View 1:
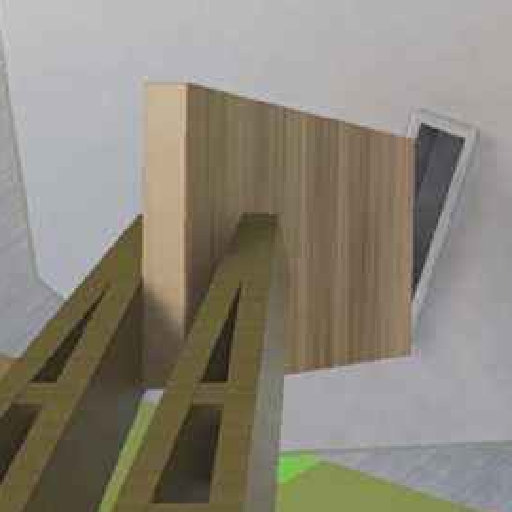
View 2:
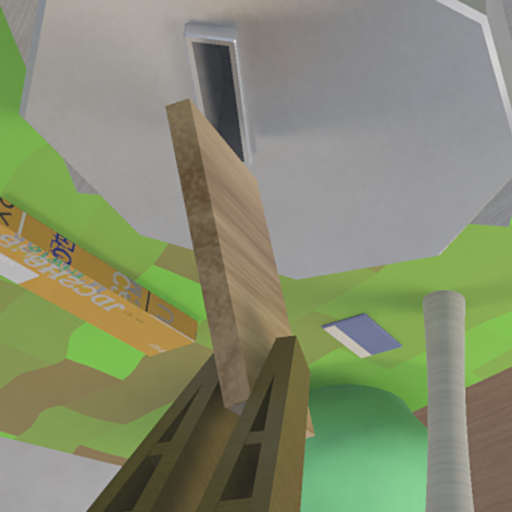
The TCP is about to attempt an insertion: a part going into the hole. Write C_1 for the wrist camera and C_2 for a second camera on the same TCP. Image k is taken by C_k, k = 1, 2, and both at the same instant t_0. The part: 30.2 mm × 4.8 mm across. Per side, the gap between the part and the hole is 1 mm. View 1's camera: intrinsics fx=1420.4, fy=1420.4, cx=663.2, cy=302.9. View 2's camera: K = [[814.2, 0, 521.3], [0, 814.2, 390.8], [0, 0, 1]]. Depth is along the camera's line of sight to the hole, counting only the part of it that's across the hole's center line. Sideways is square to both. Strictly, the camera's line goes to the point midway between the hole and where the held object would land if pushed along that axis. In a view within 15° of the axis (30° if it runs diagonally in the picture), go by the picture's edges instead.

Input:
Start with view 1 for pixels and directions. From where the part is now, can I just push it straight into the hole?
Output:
Not yet. Swing the part's back end 11° right and 11° toward the bottom of the picture, pivoting on its tip. Twist it 20° clockwise, as seen from its back end. Then push it straight in.
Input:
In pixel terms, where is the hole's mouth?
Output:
(410, 233)
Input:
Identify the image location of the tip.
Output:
(397, 247)
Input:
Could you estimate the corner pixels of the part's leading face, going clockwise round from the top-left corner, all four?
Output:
(383, 139), (415, 139), (412, 355), (380, 354)
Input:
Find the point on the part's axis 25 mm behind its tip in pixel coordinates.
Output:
(320, 243)
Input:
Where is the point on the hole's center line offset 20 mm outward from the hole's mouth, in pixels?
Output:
(384, 260)
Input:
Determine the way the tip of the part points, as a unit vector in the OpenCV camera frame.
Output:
[0.19, -0.02, 0.98]
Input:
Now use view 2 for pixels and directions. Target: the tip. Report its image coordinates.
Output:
(214, 145)
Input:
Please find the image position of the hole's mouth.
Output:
(220, 106)
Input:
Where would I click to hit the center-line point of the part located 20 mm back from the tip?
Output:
(233, 230)
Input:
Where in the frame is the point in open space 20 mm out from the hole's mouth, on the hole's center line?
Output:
(210, 181)
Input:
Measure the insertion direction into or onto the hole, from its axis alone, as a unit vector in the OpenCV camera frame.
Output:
[-0.06, -0.89, 0.45]
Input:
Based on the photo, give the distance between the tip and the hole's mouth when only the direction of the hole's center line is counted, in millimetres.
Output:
10.6 mm
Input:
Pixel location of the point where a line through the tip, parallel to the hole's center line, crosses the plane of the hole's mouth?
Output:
(220, 106)
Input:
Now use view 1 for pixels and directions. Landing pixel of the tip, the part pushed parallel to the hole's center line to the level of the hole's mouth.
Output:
(410, 233)
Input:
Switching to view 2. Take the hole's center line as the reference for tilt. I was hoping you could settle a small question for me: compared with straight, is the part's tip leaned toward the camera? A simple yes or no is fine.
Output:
Yes
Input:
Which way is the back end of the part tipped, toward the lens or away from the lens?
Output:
Away from the lens
